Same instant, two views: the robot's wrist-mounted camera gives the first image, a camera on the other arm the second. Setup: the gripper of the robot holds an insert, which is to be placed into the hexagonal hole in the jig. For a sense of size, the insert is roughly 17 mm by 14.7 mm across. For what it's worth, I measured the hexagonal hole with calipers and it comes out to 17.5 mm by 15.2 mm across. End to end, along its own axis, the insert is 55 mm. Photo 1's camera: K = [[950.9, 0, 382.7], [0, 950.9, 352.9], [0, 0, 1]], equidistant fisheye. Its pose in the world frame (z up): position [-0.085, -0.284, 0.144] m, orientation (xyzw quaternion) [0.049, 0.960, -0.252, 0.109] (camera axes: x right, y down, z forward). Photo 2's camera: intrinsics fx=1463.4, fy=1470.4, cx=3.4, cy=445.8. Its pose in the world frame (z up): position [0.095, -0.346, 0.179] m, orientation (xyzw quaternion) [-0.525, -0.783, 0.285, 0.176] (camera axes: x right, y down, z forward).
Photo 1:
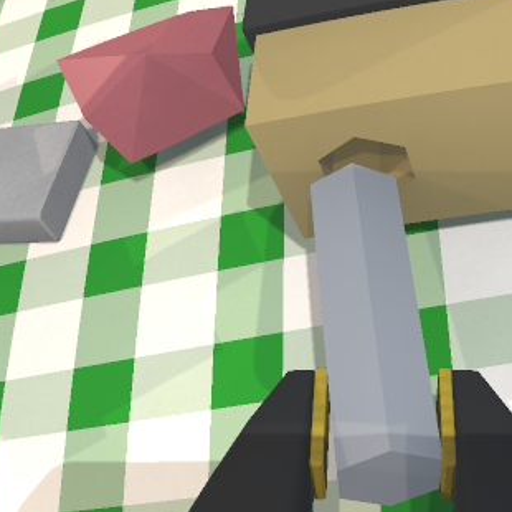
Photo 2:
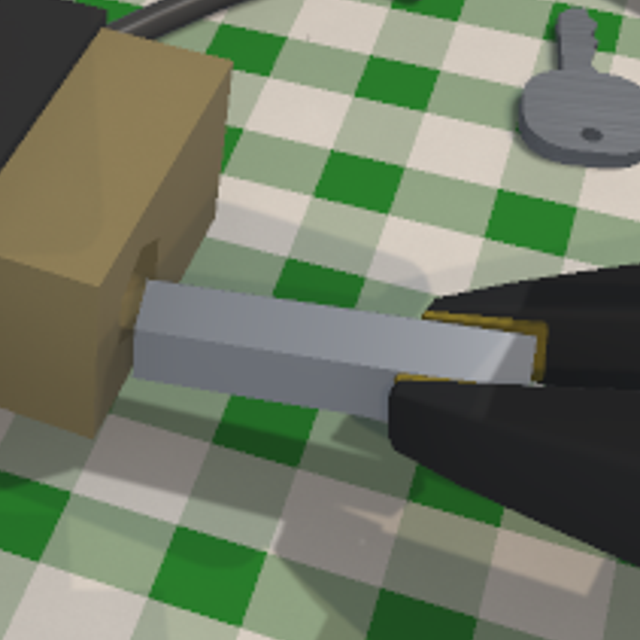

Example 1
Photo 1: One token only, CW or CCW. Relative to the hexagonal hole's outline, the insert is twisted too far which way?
CW
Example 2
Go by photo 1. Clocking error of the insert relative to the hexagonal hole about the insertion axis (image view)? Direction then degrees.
CW 14 deg
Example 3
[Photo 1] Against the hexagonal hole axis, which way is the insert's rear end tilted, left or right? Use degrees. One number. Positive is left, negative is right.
-6
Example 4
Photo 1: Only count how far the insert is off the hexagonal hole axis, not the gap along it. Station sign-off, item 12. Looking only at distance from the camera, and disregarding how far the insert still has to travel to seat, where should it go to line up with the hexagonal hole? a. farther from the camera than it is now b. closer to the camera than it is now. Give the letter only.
b
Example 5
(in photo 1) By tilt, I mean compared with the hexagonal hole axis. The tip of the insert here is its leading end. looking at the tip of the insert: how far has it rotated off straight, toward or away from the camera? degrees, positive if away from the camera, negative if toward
+6°
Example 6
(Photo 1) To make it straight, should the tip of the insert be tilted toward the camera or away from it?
The tip should be tilted 6° toward the camera.
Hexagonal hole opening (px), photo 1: (367, 169)
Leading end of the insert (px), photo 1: (353, 198)
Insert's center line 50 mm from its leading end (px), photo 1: (386, 448)
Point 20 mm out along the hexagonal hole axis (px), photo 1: (366, 265)
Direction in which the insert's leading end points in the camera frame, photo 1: [-0.11, -0.81, 0.57]
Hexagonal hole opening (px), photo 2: (138, 290)
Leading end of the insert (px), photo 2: (145, 328)
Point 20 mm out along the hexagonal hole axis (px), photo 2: (265, 329)
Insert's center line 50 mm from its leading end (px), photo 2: (487, 382)
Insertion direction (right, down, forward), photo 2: [-0.91, -0.32, 0.28]
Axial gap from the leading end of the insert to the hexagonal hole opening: 2.6 mm
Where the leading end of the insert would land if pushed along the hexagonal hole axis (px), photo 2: (129, 323)
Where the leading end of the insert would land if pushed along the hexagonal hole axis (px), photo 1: (353, 186)
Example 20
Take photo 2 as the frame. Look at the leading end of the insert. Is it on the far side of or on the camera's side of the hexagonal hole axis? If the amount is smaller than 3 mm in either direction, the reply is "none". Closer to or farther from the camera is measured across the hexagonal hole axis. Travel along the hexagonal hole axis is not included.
none
